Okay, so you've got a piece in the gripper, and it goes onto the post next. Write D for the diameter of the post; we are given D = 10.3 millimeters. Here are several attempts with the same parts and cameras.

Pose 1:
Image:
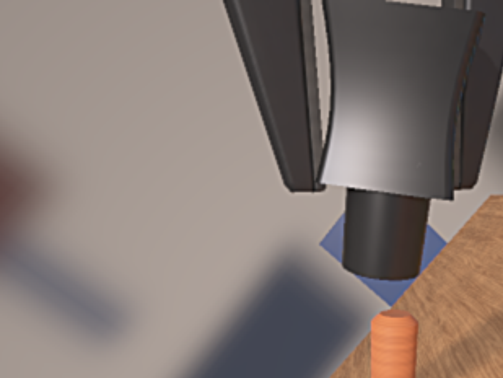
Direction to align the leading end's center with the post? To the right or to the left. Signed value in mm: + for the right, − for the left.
3.4
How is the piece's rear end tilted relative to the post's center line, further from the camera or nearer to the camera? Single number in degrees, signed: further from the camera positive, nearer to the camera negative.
-5
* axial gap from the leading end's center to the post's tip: 8.1 mm

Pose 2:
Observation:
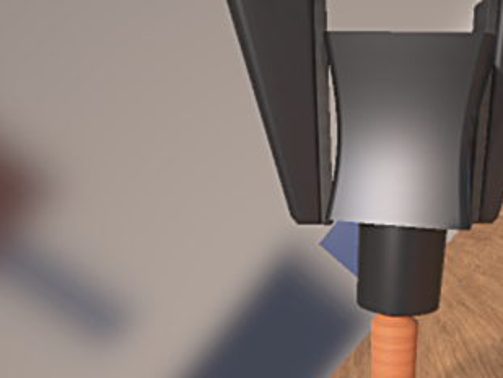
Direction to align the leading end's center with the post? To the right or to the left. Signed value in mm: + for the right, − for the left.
-0.5
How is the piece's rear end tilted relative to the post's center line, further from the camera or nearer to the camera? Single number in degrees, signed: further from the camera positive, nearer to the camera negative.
-2
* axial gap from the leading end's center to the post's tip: 2.3 mm
